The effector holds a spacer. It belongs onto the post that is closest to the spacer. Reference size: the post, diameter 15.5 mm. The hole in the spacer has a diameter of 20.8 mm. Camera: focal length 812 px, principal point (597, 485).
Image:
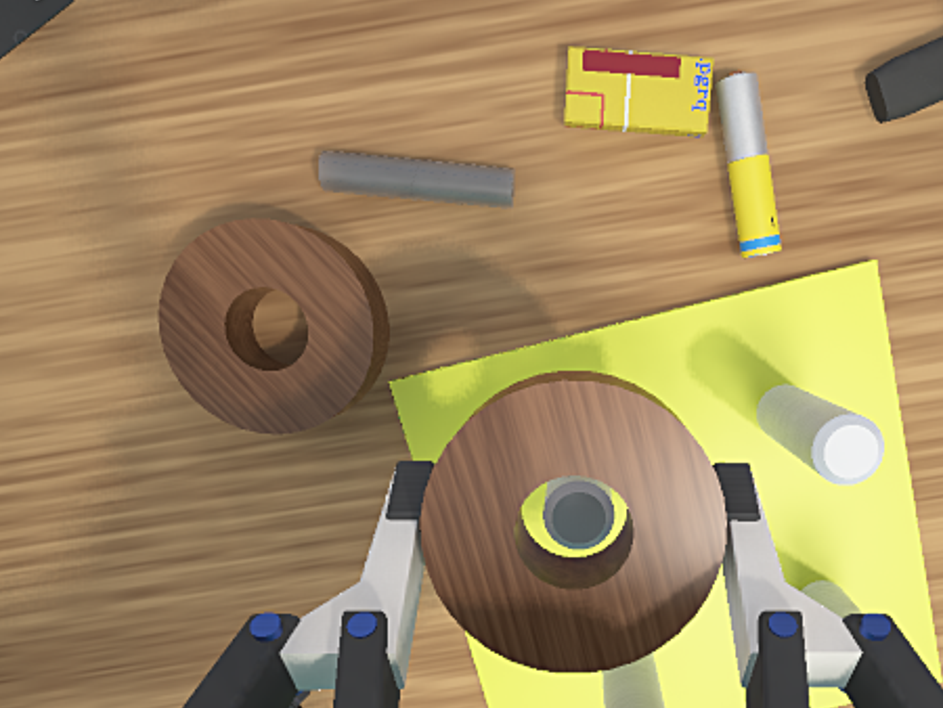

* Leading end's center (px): (574, 506)
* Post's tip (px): (578, 518)
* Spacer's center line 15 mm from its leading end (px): (574, 528)
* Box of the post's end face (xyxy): [552, 492, 605, 543]
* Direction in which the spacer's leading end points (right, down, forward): [-0.03, -0.23, 0.97]
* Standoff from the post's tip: 1.2 cm
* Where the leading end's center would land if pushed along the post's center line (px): (574, 492)

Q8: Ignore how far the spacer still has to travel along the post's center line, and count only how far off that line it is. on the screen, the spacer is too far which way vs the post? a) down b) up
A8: b

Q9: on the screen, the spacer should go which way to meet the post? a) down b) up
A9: a

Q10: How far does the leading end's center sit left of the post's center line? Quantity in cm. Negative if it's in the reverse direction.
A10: +0.1

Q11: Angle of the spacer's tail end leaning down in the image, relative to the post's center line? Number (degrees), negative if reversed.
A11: 0.0
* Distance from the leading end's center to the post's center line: 0.6 cm
